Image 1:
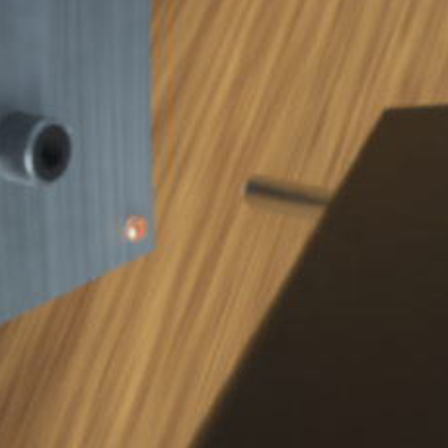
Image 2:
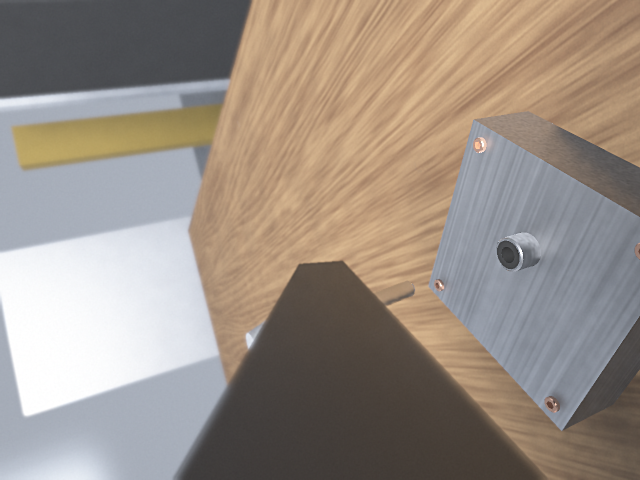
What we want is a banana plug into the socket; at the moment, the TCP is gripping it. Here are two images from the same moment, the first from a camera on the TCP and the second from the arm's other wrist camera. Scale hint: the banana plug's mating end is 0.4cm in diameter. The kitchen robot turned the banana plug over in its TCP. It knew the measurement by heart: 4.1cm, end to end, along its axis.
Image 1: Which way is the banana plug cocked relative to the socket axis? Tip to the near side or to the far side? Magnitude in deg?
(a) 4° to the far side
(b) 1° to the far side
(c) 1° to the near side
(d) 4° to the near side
a

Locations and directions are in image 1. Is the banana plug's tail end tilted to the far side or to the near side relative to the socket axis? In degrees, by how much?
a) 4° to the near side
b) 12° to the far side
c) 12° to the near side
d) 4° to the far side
a
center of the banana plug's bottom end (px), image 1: [249, 189]
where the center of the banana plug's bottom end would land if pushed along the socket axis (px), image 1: [47, 152]
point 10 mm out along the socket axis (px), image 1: [108, 163]

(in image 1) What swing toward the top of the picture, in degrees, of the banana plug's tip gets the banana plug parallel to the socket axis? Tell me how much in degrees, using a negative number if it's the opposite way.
-2
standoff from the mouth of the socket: 32 mm
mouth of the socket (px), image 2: [508, 254]
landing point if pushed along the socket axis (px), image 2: [510, 257]

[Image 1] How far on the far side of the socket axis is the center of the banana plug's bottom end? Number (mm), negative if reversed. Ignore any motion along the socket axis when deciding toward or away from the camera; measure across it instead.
-1

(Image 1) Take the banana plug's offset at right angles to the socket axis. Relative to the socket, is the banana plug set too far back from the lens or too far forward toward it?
Too far forward toward the lens, 1 mm.
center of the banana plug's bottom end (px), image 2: [411, 287]
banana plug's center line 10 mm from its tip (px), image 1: [322, 205]
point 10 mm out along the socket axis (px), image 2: [479, 263]
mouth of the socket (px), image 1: [51, 152]
